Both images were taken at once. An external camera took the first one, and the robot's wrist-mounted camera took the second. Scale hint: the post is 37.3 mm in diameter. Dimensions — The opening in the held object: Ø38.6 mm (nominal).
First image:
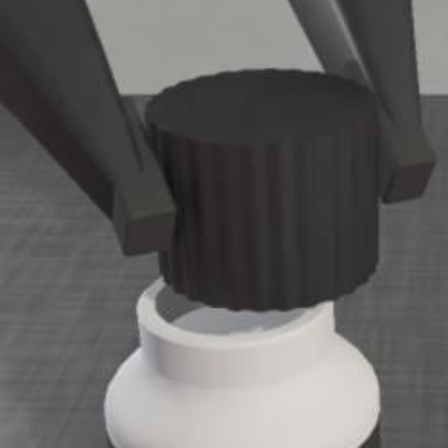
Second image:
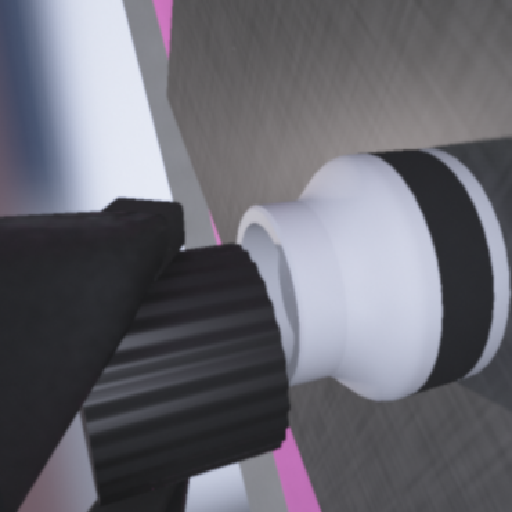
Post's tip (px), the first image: [235, 297]
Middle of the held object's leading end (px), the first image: [269, 261]
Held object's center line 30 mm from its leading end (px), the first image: [262, 111]
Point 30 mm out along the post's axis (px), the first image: [223, 147]
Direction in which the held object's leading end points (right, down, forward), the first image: [0.01, 0.86, 0.51]
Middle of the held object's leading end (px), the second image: [250, 346]
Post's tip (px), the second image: [264, 297]
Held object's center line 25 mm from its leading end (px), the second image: [116, 377]
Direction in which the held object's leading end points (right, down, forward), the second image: [0.85, -0.16, 0.50]
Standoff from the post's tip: 4 mm
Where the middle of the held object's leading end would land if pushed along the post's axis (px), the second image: [271, 341]
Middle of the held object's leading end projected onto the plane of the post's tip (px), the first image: [270, 281]
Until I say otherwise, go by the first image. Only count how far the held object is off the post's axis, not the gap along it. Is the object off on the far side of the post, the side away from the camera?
Yes
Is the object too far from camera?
Yes
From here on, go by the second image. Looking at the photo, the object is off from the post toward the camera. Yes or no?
No
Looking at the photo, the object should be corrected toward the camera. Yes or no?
Yes
